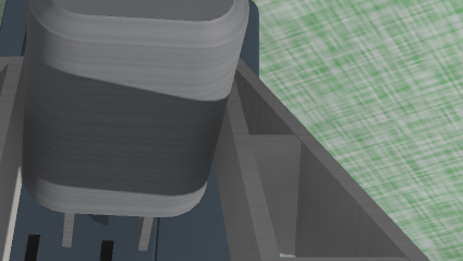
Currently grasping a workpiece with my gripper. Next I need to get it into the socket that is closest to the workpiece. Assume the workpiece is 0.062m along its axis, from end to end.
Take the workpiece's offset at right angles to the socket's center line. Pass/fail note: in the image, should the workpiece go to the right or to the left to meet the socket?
To the left

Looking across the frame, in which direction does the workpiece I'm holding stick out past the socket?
To the right.

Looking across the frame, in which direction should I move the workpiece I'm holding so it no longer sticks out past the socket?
To the left.

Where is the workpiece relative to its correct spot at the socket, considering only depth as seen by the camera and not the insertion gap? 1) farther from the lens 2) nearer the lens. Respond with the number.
1

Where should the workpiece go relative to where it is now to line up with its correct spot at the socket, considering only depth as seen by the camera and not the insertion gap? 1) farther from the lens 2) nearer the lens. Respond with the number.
2

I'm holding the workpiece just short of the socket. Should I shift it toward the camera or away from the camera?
I should shift it toward the camera.

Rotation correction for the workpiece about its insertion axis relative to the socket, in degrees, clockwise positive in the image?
+5.1

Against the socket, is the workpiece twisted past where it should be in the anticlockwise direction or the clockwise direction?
anticlockwise

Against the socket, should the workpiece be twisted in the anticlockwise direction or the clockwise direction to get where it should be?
clockwise

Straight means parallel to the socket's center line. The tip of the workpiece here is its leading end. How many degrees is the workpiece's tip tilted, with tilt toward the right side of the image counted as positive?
-4.9°

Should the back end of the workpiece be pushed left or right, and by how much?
Left, 4.9°

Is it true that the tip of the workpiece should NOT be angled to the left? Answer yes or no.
yes
